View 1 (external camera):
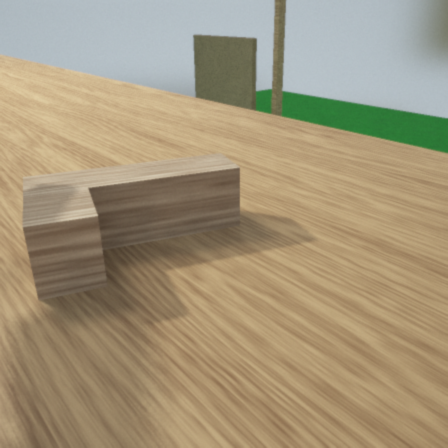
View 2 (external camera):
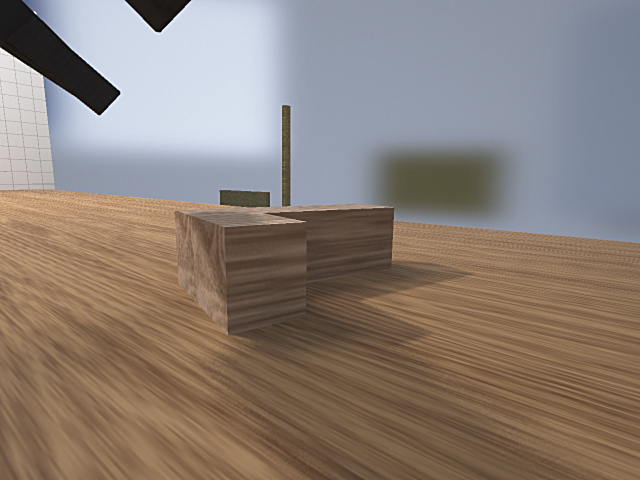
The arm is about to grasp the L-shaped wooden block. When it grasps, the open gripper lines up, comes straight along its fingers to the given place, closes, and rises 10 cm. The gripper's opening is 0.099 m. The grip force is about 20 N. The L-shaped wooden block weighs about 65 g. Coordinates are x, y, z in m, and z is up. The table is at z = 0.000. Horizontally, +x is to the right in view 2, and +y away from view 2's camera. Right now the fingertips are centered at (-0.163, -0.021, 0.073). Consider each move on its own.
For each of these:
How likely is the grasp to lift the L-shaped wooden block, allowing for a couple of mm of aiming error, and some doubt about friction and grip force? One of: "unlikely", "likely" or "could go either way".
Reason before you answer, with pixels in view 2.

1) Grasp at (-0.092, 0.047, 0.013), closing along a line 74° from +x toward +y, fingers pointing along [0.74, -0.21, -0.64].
Open fingertips: (328, 265) and (368, 230)
Their height above the table: 0.013 m
Way in: a finger hits the L-shaped wooden block at (246, 215).
Answer: unlikely

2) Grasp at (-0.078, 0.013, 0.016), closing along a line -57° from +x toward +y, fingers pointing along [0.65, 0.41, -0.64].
Open fingertips: (327, 235) and (518, 283)
Their height above the table: 0.016 m
Way in: a finger hits the L-shaped wooden block at (276, 207).
Answer: unlikely
